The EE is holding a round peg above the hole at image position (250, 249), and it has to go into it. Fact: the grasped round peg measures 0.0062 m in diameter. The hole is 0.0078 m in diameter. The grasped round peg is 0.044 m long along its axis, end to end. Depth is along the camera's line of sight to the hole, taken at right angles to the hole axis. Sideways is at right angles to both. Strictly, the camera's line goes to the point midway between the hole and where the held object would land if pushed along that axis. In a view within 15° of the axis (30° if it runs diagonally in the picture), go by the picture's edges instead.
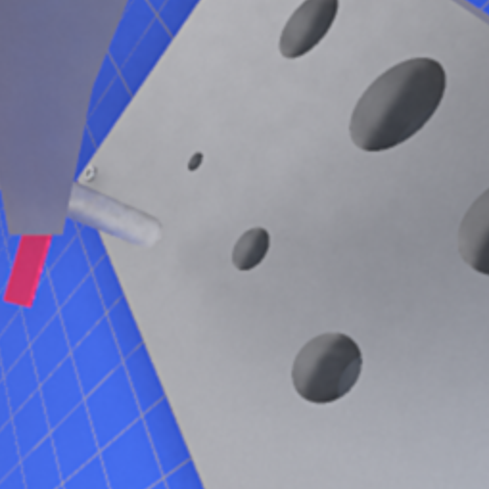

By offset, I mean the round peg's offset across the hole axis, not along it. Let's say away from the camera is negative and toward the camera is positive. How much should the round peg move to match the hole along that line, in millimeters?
+18.5 mm
